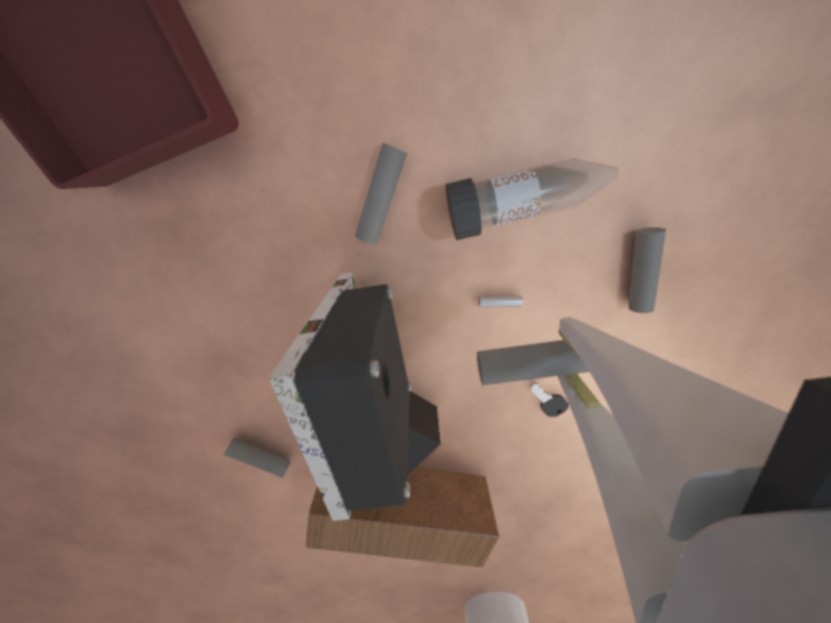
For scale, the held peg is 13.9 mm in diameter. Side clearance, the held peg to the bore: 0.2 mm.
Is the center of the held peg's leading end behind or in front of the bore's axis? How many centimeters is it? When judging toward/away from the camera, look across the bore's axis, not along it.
Unclear from this view: probably between 0.6 cm in front and 0.7 cm behind. A closer look or another angle would help.
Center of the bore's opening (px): [386, 380]
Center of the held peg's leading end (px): [479, 368]
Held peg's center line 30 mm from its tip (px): [555, 358]
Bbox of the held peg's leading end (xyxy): [476, 351, 483, 385]
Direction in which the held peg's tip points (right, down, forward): [-0.99, 0.14, 0.07]
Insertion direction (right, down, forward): [-0.99, 0.14, 0.07]
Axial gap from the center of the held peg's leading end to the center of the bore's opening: 3.8 cm
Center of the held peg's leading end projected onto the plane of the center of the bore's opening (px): [386, 380]
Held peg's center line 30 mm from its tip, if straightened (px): [555, 358]
